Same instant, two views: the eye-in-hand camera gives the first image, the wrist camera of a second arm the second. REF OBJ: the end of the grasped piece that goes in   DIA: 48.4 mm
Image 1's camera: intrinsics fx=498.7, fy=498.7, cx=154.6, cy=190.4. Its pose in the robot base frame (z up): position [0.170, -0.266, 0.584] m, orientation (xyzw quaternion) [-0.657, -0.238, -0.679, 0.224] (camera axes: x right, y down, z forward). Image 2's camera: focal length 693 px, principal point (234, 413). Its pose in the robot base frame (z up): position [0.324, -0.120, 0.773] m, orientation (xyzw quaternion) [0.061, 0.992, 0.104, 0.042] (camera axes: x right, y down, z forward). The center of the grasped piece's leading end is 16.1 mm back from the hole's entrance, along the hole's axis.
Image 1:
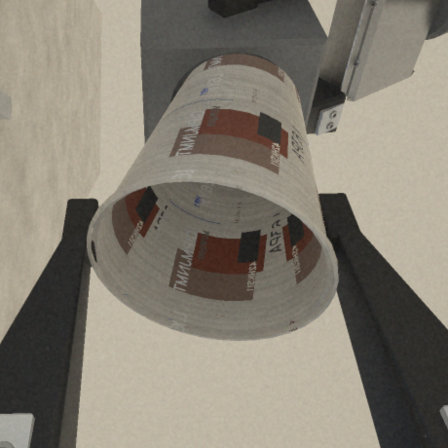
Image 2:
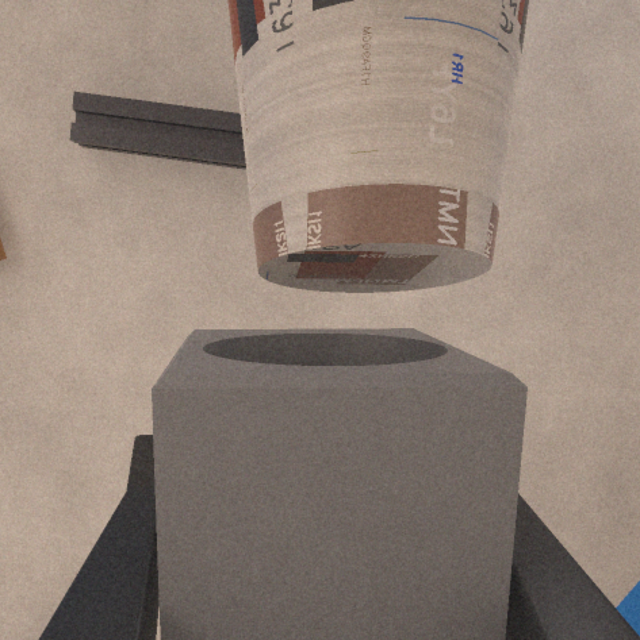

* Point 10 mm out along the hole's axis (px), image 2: (323, 300)
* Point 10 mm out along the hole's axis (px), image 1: (233, 120)
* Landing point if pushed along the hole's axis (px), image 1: (232, 86)
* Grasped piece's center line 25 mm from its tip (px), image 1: (230, 147)
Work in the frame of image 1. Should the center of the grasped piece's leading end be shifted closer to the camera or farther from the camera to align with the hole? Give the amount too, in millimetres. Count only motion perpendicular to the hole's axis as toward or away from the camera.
10 mm farther
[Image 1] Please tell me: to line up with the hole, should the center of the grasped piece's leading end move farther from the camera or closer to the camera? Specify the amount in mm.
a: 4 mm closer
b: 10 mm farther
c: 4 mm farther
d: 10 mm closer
b
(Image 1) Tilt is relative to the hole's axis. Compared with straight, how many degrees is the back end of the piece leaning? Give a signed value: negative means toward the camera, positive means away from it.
-4.6°
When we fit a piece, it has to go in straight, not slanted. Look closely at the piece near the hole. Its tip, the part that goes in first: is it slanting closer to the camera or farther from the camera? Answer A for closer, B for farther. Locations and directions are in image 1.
B
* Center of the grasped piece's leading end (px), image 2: (371, 271)
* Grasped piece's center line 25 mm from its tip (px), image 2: (372, 155)
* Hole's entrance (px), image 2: (322, 346)
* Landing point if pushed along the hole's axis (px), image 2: (368, 346)
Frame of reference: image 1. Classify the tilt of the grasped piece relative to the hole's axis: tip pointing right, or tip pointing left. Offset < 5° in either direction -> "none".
Right
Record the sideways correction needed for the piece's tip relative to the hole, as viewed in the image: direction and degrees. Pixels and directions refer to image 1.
Left, 13.0°
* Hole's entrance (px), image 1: (230, 106)
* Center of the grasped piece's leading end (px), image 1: (237, 109)
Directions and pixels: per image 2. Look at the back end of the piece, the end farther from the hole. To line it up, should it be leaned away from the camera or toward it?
Toward it
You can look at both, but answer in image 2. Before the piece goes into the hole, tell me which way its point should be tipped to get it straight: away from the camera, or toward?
Away
